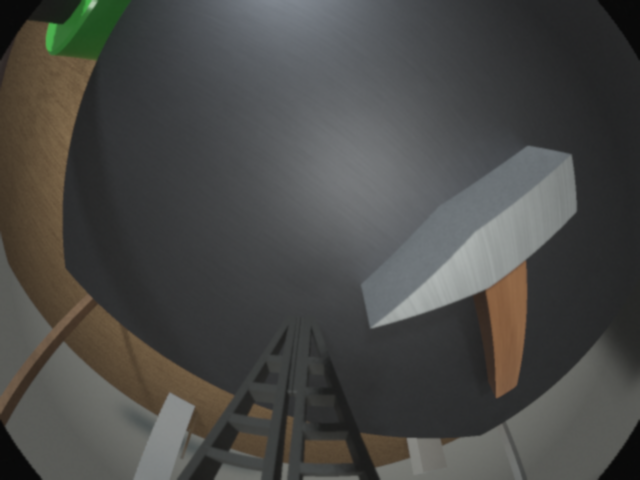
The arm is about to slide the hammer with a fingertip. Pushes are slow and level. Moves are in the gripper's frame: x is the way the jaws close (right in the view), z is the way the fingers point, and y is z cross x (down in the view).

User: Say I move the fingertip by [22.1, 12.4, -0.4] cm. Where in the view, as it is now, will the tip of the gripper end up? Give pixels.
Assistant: [512, 378]

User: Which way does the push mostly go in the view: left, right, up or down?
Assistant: right

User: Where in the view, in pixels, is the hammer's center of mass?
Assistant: [499, 243]

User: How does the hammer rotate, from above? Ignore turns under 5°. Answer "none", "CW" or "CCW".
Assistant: CCW
